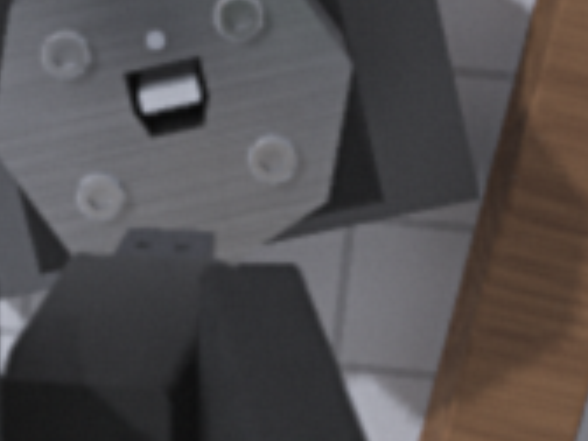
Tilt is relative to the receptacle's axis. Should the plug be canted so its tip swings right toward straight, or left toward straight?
Left
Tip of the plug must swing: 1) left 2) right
1
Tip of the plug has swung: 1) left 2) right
2
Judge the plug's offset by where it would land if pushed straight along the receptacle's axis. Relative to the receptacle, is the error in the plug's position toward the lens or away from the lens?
Away from the lens
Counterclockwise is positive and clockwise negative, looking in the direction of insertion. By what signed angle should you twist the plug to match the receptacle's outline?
+13°
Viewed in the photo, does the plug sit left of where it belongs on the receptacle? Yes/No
No
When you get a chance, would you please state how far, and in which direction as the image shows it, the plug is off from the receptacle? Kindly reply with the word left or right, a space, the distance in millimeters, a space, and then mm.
right 0.9 mm
